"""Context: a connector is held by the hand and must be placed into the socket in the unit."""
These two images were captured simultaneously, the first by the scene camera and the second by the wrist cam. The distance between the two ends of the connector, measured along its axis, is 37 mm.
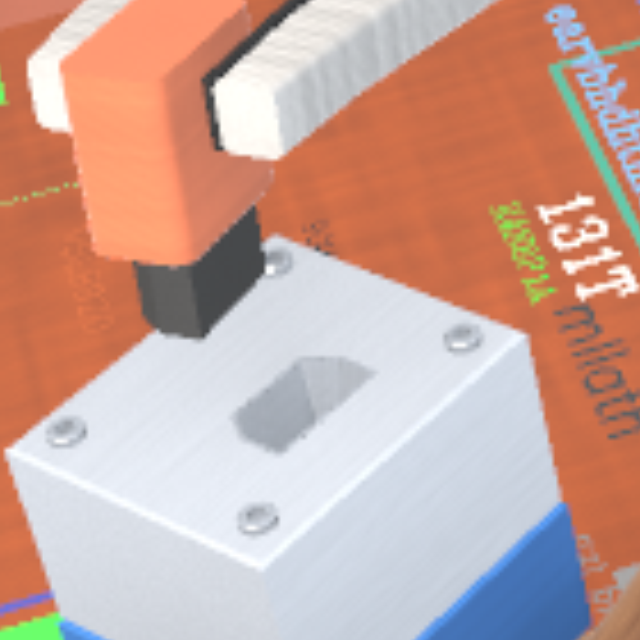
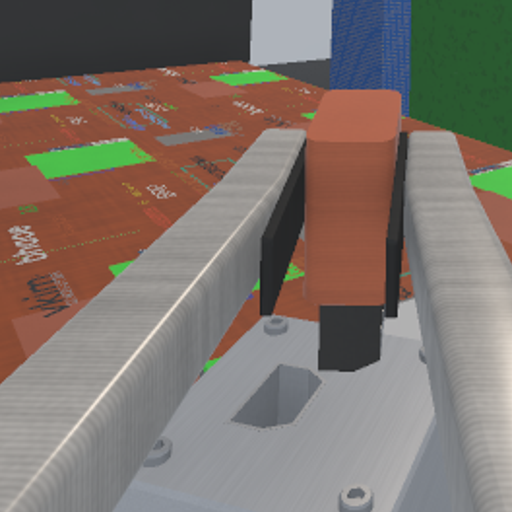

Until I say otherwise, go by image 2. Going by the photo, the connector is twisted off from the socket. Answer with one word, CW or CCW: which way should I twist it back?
CW

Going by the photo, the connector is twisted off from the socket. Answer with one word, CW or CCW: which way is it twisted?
CCW

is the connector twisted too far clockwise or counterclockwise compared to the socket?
counterclockwise

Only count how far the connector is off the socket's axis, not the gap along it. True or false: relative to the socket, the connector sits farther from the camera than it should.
False

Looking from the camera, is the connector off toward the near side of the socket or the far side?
Near side

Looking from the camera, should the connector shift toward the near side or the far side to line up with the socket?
Far side

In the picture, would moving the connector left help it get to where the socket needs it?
Yes

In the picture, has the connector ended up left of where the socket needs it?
No

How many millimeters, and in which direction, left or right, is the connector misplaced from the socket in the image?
12 mm, right

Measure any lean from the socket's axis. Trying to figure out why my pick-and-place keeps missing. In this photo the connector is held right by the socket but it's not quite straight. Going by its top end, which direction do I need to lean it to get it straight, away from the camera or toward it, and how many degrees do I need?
Away from the camera, 8°

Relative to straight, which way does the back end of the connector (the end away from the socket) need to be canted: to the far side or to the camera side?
Far side
